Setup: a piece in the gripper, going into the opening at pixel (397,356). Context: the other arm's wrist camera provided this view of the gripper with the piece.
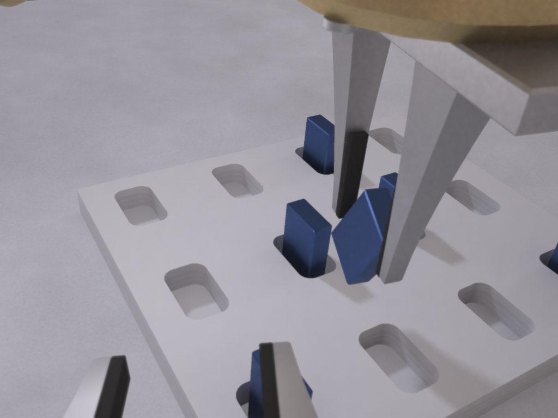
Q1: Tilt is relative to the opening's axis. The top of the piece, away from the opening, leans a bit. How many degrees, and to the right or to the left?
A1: 18° to the right

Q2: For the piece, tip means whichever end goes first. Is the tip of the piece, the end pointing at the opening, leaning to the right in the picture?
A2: No

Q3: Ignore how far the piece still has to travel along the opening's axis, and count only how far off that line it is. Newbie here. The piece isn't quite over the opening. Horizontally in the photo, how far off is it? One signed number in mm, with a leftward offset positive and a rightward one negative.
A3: +16.6 mm

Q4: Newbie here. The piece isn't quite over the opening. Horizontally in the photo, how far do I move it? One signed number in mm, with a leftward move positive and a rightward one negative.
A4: -16.6 mm

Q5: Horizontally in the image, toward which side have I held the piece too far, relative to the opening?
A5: The left.

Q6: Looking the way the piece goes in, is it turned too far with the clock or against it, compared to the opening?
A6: With it

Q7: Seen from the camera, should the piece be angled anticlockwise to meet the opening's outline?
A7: Yes

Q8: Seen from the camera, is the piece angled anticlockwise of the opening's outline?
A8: No

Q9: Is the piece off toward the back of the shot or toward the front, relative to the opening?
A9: Toward the back

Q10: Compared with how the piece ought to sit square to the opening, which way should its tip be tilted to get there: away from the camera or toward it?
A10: Toward it

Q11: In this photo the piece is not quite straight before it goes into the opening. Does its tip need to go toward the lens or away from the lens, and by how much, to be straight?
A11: Toward the lens, 21°
